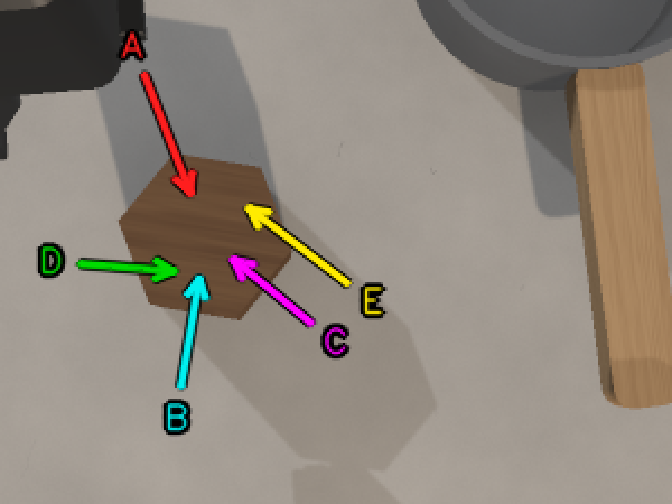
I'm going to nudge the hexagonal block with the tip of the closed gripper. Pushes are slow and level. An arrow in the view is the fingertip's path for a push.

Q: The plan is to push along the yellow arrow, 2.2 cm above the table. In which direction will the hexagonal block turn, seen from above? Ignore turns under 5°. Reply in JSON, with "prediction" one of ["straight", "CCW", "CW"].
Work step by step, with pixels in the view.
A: The push goes from (347, 283) to (249, 208).
In the view, it goes mostly left.
The center of mass is at (208, 240).
The push's line passes above the center of mass.
Pushing left, above the center of mass, turns it counterclockwise.
Answer: {"prediction": "CCW"}
